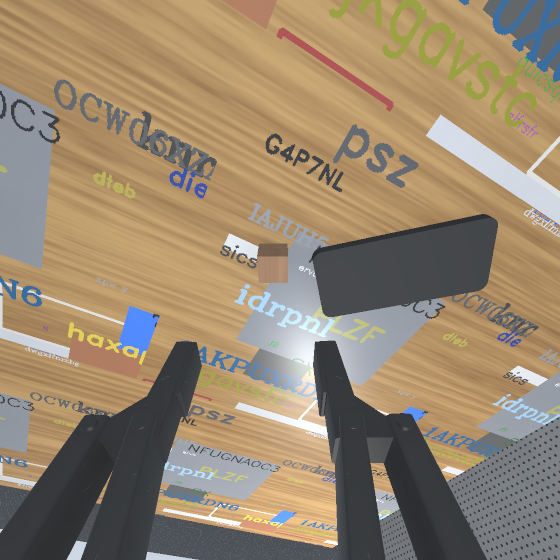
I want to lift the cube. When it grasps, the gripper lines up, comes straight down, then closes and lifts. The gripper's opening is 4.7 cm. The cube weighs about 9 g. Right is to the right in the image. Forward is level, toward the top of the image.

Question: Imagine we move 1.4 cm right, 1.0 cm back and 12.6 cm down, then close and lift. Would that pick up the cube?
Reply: No

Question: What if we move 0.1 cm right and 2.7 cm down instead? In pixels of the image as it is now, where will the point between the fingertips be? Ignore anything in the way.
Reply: (263, 313)

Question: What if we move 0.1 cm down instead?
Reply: (256, 351)

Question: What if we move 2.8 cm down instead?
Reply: (260, 311)
